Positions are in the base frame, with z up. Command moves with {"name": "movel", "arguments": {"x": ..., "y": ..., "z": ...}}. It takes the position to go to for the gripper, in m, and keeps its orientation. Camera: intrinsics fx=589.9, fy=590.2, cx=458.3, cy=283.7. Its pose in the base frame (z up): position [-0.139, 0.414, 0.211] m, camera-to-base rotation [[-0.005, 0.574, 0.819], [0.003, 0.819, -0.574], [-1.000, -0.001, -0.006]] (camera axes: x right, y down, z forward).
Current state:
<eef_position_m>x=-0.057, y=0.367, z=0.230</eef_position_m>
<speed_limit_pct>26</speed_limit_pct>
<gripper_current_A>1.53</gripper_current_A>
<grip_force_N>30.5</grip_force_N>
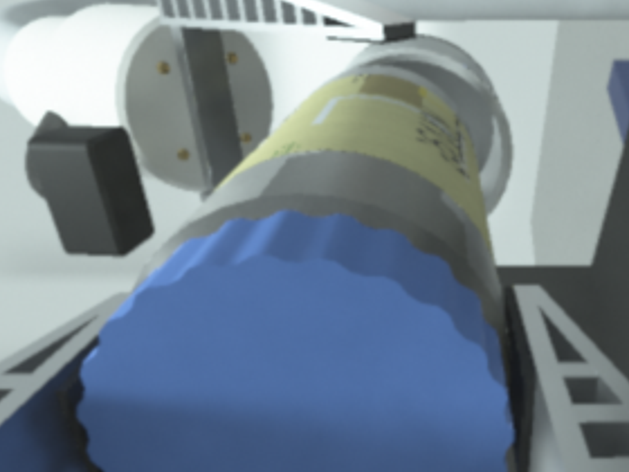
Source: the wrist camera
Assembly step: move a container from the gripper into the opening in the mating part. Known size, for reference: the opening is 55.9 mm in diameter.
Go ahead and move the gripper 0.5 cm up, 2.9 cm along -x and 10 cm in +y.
{"name": "movel", "arguments": {"x": -0.086, "y": 0.467, "z": 0.235}}
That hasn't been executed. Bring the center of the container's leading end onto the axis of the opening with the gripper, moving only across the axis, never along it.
{"name": "movel", "arguments": {"x": -0.055, "y": 0.368, "z": 0.222}}
